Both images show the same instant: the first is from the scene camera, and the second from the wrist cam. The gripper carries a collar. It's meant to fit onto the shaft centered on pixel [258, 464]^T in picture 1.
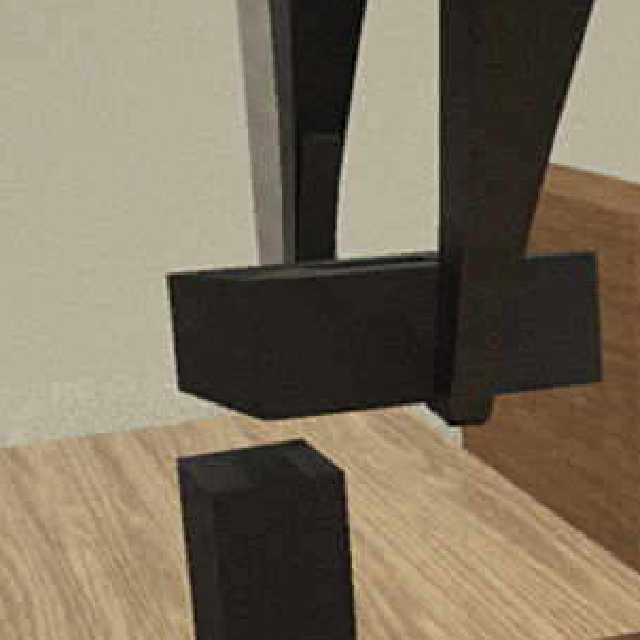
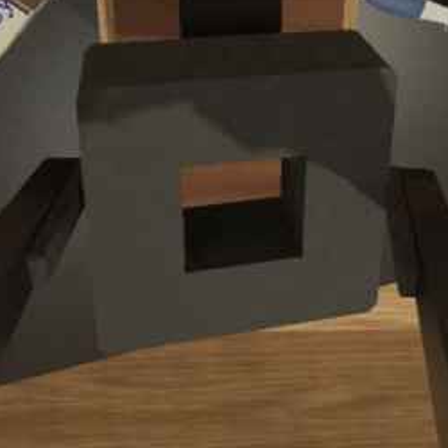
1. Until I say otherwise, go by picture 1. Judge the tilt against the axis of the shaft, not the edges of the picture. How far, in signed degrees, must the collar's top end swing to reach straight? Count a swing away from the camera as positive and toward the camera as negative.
-8°
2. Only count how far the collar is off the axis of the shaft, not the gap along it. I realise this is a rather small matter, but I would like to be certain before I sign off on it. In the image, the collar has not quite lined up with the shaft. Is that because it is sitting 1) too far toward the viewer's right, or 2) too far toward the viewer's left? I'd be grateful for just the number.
1
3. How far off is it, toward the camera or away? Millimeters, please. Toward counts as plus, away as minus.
-4.4 mm
